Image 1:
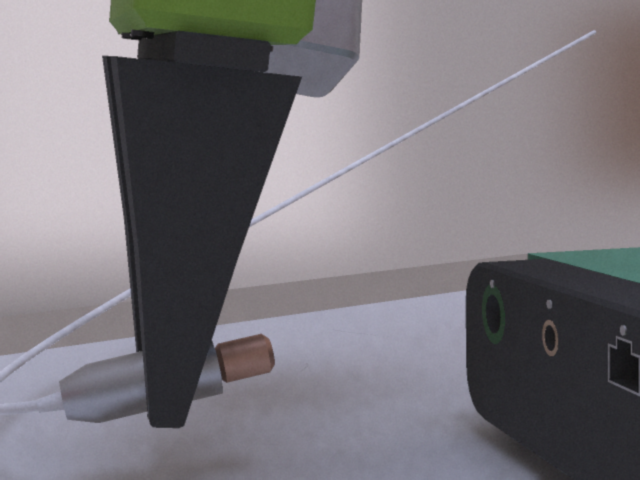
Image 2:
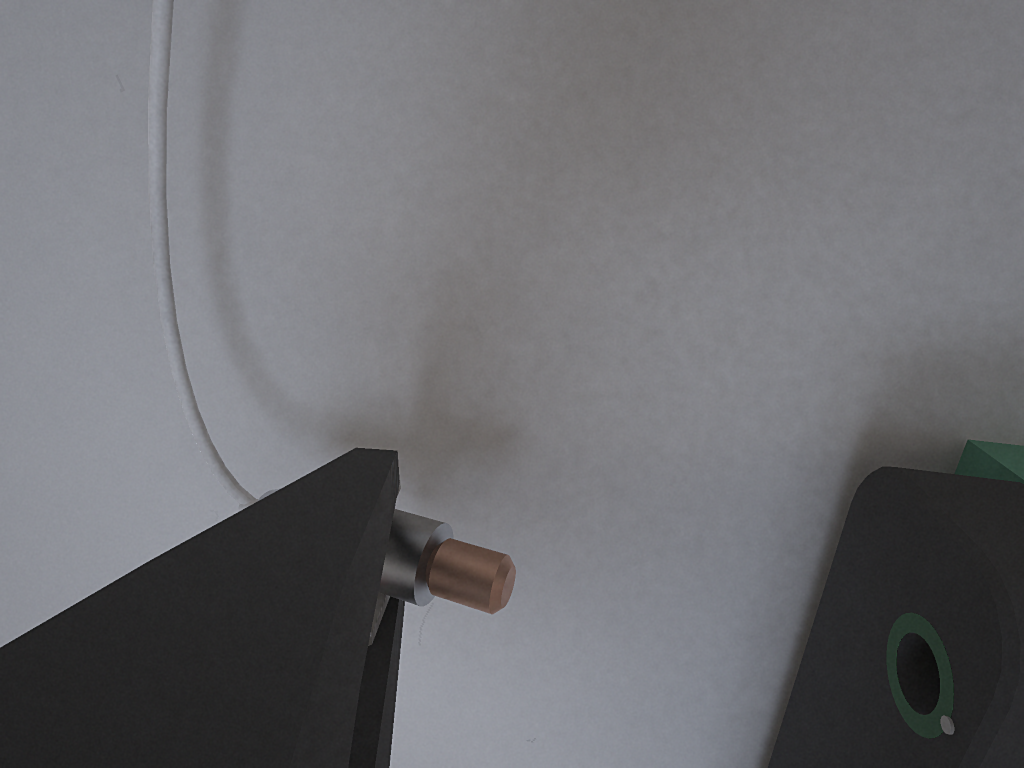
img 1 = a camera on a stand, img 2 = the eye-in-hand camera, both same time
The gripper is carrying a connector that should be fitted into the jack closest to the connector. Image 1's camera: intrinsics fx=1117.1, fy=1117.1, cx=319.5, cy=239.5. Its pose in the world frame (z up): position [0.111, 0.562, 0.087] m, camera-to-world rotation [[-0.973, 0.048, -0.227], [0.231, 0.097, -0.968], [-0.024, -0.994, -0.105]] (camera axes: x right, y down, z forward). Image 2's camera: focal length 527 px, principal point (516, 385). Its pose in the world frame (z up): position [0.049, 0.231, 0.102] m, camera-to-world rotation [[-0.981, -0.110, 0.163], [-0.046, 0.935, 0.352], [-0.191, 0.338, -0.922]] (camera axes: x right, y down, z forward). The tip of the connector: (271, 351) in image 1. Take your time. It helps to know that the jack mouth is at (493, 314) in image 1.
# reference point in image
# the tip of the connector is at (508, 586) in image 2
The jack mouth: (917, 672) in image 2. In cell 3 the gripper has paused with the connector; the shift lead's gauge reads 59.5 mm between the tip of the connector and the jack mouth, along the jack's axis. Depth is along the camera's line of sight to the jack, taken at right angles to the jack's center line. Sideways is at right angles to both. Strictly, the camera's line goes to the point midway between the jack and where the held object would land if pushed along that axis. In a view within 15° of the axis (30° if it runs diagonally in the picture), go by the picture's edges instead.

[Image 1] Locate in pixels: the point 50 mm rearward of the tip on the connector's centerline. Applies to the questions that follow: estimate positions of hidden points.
(68, 399)
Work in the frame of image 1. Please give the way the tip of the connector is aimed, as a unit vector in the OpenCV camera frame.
[0.96, -0.21, 0.20]
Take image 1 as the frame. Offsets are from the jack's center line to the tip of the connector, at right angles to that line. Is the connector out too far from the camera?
No
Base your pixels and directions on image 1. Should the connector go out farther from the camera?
Yes
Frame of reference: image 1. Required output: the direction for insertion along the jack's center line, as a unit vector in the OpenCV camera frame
[0.97, -0.05, 0.23]
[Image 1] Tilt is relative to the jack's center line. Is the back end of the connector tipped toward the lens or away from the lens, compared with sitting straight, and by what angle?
Away from the lens, 2°
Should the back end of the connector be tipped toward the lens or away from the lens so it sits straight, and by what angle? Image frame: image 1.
Toward the lens, 2°
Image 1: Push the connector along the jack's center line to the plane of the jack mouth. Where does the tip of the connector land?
(496, 335)
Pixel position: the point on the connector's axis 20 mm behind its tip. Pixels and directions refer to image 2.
(405, 554)
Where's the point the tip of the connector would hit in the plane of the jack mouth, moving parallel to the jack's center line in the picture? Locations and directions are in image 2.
(894, 654)
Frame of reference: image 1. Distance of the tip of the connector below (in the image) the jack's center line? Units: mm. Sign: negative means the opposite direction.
5.6
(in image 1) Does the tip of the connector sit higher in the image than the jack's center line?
no
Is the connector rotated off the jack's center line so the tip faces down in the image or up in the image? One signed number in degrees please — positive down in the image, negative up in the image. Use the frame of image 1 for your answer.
-9
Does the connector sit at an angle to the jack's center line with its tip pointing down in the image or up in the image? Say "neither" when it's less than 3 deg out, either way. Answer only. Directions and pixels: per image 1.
up
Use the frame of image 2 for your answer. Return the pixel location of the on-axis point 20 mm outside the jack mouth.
(766, 645)
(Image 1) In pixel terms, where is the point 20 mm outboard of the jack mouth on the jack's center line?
(420, 318)
